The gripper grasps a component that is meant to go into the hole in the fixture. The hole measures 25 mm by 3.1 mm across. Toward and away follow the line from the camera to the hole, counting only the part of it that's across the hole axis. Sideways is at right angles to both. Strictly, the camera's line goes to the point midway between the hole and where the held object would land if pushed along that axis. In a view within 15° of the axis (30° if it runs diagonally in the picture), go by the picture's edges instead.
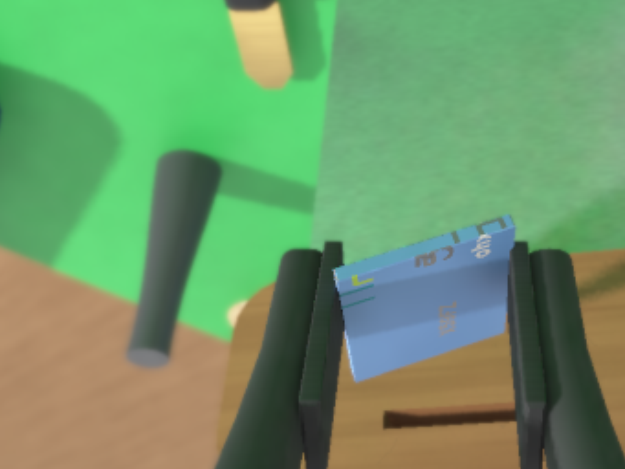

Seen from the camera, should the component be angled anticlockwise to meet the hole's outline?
No
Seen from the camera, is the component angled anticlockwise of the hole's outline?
Yes
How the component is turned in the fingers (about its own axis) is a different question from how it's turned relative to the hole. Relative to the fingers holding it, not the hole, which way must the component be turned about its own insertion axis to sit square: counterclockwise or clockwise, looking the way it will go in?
Clockwise
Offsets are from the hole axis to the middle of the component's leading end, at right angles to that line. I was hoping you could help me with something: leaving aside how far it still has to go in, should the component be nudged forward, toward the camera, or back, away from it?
forward
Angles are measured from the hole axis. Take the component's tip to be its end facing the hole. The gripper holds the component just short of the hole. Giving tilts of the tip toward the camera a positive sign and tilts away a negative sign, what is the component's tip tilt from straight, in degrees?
-5°
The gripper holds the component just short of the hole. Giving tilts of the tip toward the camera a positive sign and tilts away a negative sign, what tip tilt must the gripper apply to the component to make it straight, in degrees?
+5°
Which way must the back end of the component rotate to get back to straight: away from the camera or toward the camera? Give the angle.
Away from the camera, 5°
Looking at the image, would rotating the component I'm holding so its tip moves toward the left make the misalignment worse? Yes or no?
Yes
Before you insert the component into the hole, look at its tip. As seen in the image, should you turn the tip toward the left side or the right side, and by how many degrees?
The right side, 9 degrees
